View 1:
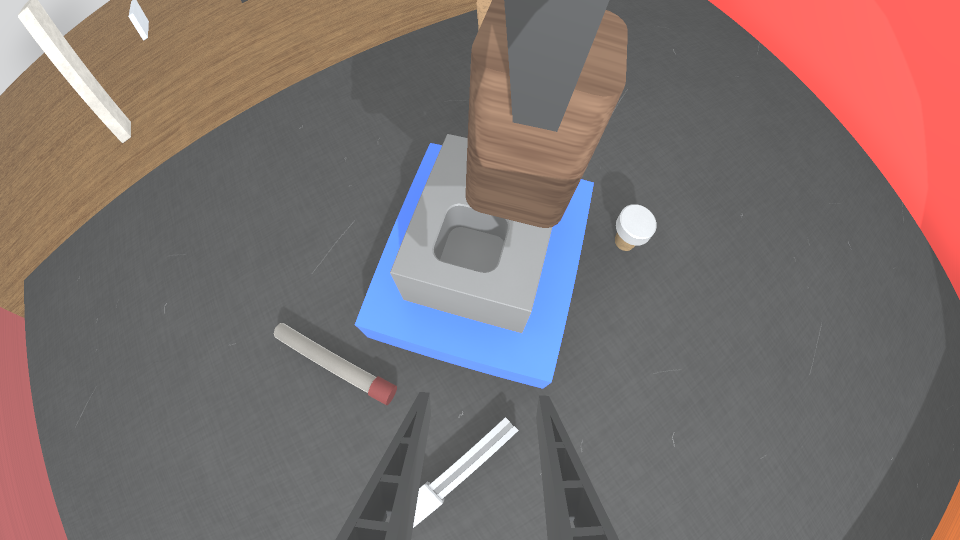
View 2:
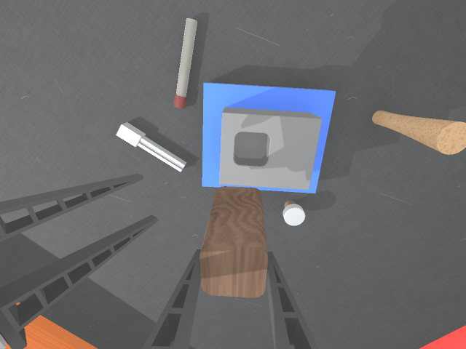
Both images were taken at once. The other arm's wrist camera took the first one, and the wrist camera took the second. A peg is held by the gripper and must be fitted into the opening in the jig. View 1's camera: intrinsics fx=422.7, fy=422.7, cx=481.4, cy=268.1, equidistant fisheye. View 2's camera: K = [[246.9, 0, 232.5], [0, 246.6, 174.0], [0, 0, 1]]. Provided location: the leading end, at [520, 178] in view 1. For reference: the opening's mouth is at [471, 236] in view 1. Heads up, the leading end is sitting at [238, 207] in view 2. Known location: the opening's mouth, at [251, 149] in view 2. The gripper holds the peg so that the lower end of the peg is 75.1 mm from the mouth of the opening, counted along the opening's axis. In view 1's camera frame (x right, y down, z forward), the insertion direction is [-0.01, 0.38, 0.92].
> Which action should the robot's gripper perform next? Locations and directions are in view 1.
Swing the peg's back end 2° to the left and 2° away from the viewer, pivoting on its leading end. Twist it 2° clockwise, as seen from its back end. Move the peg 17.8 mm to the left and 15.3 mm away from the viewer. Then push it straight in.
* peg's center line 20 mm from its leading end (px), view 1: [529, 141]
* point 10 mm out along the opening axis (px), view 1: [471, 227]
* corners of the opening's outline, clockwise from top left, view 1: [450, 202], [511, 217], [494, 274], [429, 257]
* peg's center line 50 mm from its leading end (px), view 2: [234, 259]
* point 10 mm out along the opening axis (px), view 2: [252, 152]
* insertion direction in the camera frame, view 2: [0.02, -0.37, 0.93]
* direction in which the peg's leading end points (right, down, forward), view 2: [0.06, -0.41, 0.91]
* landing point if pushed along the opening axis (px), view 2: [238, 169]
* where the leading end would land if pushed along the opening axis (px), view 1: [505, 267]
